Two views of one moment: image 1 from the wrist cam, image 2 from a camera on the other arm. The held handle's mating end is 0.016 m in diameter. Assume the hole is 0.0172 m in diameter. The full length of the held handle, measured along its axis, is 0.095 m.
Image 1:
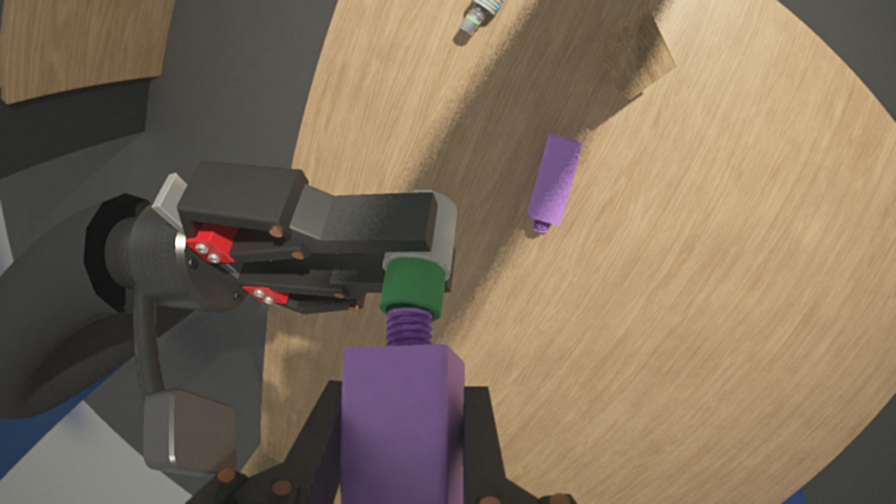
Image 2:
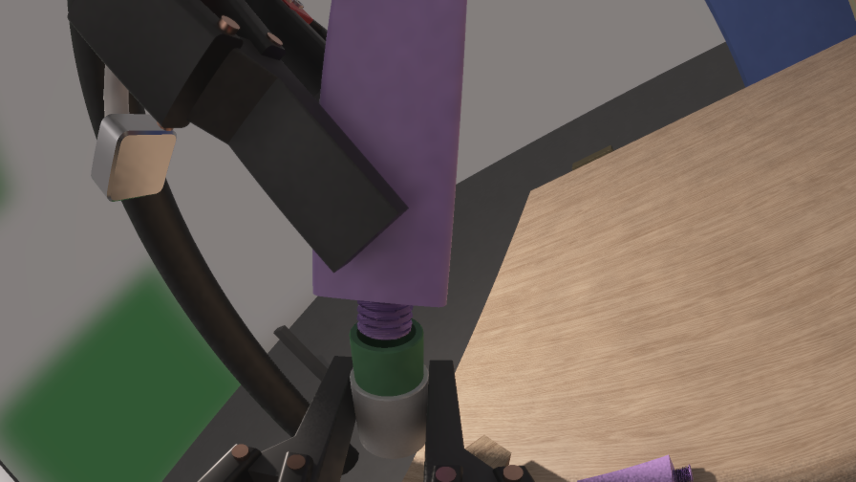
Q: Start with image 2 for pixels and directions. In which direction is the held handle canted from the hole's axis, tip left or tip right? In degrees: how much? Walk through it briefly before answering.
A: Tip at (384, 327)
50 mm back along its center line: (393, 148)
If it were straight, that would be at (376, 148)
The difference has a component of 16.8 px right
At about 3.99 px/mm, that's 16.8 / 3.99 = 4.2 mm
Its back end leans asin(4.2 / 50) = 5° that way, so its tip points left
Answer: Left, 5°
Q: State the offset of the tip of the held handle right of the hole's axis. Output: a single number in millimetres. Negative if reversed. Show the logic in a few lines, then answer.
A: Tip at (384, 327), hole at (386, 331)
Gap along the axis ≈ 1.0 mm
Pushed straight in, it lands at (384, 330)
Its miss has a component of 1.7 px left
Scale that way ≈ 3.46 px/mm
Offset = 1.7 / 3.46 = 0.5 mm
Answer: -0.5
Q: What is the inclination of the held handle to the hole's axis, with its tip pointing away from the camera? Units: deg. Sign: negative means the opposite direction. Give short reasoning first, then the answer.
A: If it were straight, the held handle would be seen about 58° from end-on
It's seen about 63° from end-on
Its back end leans 63 - 58 = 5° away from the camera, so its tip points toward the camera
Answer: -5
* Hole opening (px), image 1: (409, 312)
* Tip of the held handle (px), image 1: (409, 314)
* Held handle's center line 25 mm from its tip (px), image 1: (407, 387)
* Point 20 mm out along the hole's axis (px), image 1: (401, 369)
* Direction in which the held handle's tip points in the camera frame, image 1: [-0.01, -0.89, 0.45]
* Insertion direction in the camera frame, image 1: [0.10, -0.86, 0.49]
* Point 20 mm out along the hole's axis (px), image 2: (382, 267)
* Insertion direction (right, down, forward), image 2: [0.00, 0.95, 0.32]
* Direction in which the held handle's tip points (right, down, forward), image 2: [-0.07, 0.97, 0.23]
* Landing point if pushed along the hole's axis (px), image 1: (409, 312)
